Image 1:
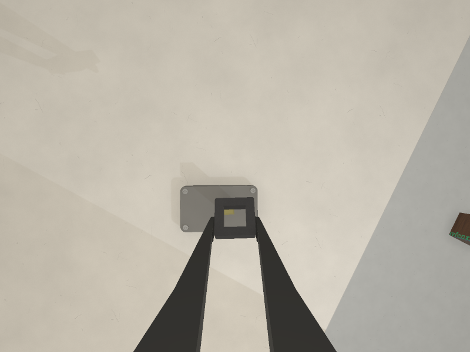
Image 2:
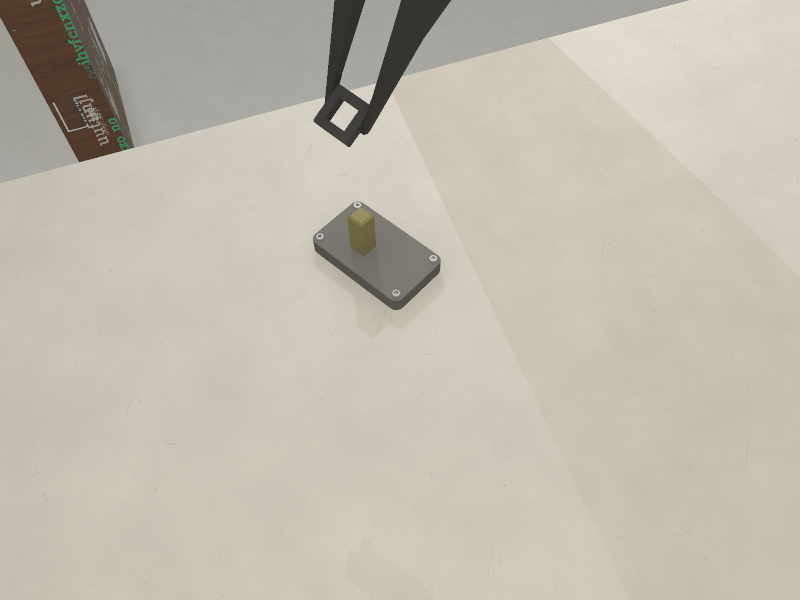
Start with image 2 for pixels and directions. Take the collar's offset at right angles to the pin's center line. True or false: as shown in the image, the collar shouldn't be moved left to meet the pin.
True
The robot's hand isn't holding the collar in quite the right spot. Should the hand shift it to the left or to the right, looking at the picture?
It should shift it to the right.
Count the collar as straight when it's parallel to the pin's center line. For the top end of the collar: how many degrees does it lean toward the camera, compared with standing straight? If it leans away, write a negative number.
+26°
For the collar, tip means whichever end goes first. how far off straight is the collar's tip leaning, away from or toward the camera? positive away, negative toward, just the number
+26°
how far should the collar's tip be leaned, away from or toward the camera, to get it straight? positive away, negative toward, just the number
-26°
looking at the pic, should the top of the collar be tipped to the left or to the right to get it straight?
right
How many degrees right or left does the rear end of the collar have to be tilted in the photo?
19° right.
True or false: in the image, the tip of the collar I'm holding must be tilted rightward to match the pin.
False
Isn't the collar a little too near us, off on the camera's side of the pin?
Yes
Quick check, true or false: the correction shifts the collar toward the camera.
False
